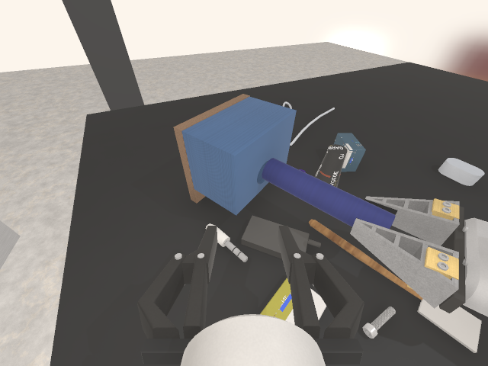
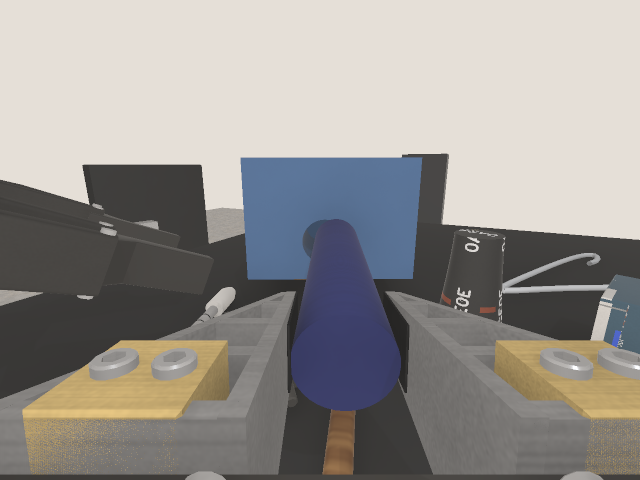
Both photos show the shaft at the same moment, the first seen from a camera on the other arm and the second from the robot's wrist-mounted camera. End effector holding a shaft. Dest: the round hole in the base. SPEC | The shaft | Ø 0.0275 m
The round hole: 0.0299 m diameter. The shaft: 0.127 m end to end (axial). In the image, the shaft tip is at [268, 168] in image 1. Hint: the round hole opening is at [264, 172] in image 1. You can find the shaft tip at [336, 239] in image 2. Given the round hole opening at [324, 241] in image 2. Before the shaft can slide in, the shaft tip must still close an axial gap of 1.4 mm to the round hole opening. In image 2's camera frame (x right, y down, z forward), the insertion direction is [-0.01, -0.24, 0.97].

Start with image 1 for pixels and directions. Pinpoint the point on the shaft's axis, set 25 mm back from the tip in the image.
[287, 178]
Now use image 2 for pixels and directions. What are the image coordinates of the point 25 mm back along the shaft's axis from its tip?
[336, 250]
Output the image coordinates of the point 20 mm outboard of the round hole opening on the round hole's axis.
[325, 250]
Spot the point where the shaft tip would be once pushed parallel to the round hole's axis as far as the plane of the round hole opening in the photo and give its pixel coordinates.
[335, 239]
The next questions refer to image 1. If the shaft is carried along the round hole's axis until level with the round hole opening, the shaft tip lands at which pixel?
[267, 168]
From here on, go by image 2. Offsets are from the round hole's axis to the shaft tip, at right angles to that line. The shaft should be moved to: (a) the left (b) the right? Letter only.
a
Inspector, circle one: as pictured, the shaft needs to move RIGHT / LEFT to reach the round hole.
Left
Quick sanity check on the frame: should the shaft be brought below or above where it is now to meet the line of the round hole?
Below
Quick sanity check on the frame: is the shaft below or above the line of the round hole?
Above
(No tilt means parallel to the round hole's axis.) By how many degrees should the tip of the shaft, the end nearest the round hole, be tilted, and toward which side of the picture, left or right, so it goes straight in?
2° to the left
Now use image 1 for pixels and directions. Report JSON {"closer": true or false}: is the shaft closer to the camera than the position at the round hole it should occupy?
{"closer": false}
